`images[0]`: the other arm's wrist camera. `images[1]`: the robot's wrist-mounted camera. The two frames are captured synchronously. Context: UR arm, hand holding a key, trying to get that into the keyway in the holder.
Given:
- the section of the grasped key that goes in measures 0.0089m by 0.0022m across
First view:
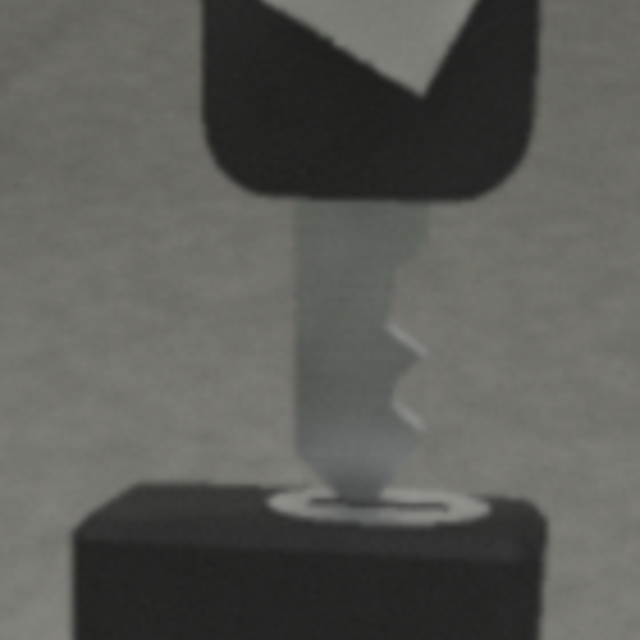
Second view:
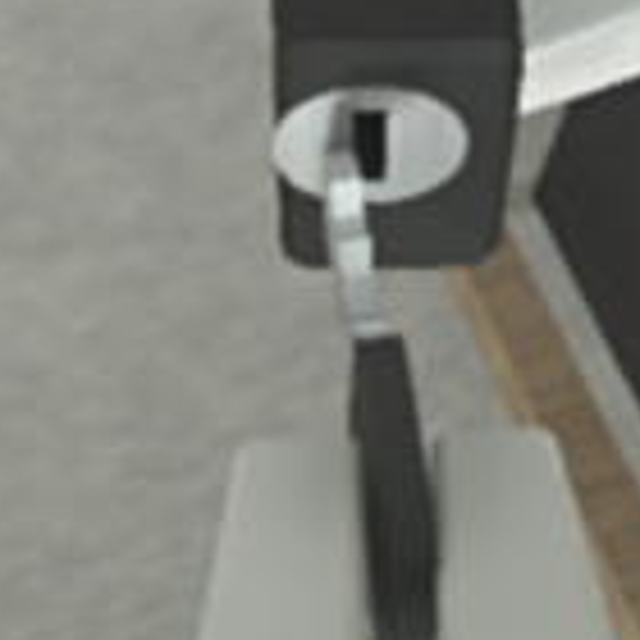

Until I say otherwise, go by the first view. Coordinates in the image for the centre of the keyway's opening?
[379, 505]

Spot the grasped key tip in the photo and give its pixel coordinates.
[360, 494]

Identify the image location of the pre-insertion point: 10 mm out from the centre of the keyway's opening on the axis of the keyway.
[384, 352]

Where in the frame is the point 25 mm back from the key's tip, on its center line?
[368, 107]

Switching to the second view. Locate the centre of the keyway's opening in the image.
[369, 147]

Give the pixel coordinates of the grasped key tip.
[336, 162]

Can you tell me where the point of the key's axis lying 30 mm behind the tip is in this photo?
[391, 512]

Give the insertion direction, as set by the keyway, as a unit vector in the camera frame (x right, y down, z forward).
[-0.03, -0.89, 0.46]

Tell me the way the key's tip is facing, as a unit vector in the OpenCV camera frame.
[-0.14, -0.88, 0.46]

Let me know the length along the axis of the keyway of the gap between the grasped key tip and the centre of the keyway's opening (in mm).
0.3 mm

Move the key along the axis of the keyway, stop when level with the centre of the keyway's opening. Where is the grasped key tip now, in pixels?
[336, 159]

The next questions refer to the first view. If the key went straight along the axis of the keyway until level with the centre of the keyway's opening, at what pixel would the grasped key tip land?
[360, 498]

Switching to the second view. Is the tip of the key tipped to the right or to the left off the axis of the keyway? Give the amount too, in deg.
left, 6.1°

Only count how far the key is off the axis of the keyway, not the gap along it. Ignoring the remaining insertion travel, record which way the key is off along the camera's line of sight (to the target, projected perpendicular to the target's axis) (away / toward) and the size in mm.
Away, 1.5 mm

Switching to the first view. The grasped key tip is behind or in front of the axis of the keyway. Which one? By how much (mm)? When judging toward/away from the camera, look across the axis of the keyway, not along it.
behind, 2.7 mm

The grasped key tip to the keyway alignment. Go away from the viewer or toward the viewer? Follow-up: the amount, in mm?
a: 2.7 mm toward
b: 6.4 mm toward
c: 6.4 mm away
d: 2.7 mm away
a
